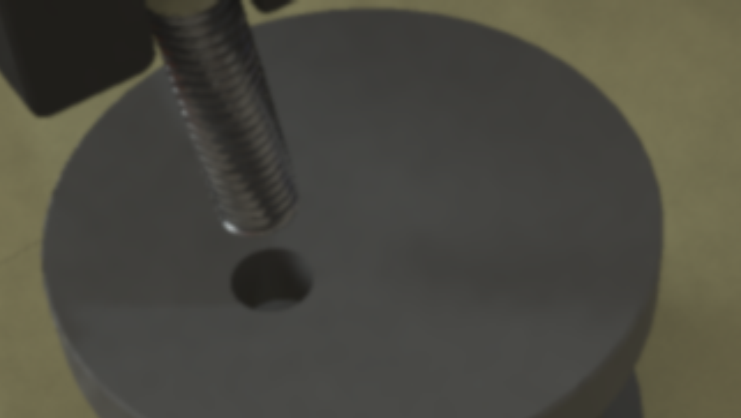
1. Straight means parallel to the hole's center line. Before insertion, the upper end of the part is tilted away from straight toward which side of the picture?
Left
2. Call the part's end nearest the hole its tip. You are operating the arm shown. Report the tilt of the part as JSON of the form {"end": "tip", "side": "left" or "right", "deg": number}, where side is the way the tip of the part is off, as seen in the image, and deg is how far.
{"end": "tip", "side": "right", "deg": 6}
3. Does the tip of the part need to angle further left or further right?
Further left
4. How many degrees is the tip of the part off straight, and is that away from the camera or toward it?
3°, away from the camera
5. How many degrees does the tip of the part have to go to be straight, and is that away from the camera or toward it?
3°, toward the camera
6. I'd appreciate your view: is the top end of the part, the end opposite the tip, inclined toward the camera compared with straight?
Yes
